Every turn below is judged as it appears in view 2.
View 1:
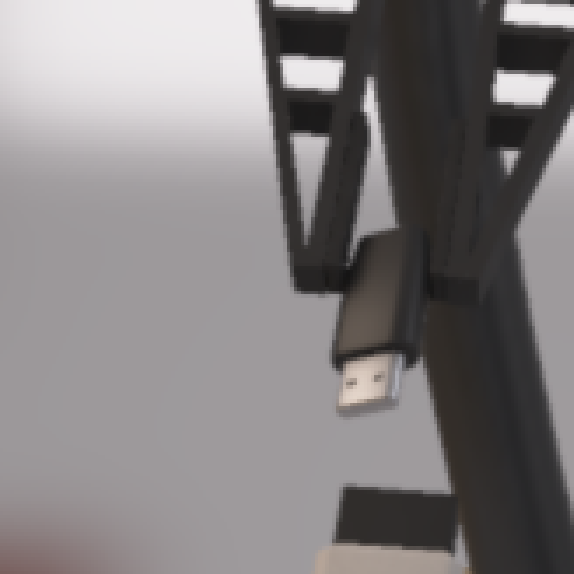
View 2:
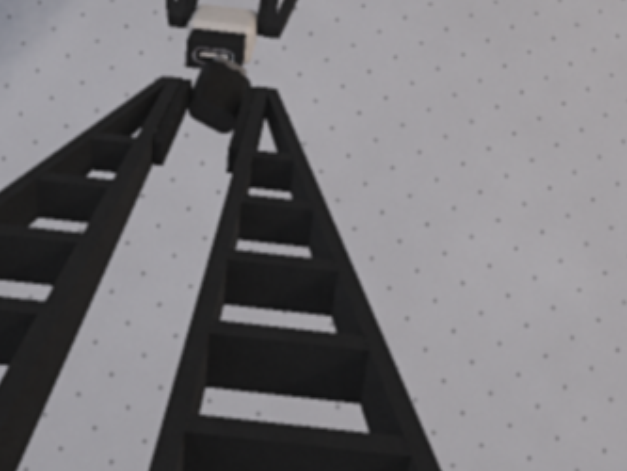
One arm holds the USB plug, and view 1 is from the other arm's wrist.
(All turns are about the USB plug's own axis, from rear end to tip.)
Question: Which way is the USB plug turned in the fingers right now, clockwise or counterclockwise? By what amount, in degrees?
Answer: 24.7° clockwise
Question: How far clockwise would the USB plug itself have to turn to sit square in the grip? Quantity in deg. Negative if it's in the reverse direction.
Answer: -24.7
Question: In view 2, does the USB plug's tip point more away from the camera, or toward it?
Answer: Away
